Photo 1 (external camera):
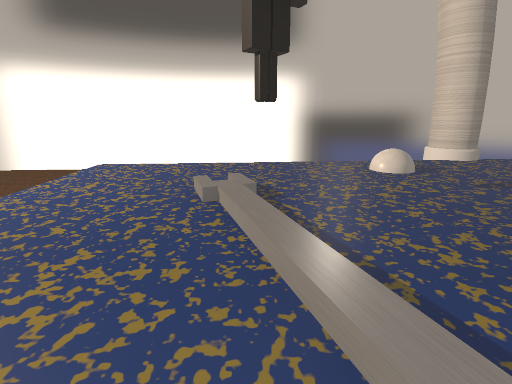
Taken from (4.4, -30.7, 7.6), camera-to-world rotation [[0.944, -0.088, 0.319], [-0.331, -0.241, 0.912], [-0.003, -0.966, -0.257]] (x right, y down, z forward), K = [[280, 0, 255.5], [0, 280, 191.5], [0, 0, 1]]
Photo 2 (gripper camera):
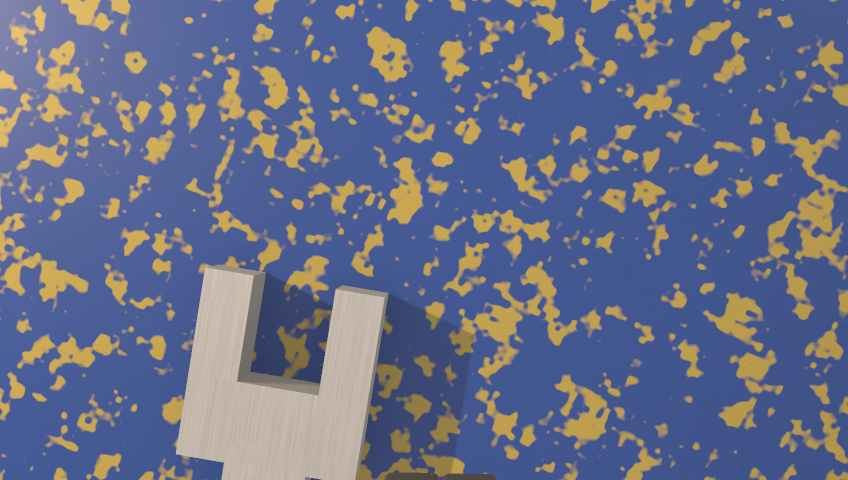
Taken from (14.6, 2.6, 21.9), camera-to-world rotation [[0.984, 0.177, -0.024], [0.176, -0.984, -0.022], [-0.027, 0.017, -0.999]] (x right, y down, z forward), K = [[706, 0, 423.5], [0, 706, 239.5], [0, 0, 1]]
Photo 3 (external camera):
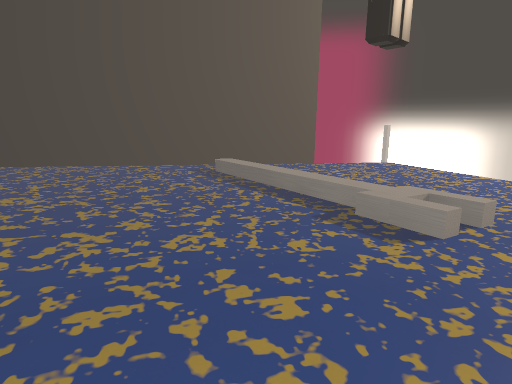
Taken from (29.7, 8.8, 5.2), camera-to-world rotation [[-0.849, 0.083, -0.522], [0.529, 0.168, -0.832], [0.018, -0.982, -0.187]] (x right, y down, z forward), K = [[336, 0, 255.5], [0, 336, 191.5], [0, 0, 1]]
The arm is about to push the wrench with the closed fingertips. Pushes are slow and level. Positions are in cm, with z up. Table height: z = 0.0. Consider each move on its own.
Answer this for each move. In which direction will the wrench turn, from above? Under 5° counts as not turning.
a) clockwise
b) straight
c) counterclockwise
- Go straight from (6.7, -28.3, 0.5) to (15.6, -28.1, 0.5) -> c
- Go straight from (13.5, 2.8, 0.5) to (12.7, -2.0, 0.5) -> b
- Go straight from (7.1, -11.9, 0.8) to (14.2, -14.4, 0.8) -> b
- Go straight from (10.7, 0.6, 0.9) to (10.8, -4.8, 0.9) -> b
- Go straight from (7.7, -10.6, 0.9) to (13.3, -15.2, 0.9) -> b
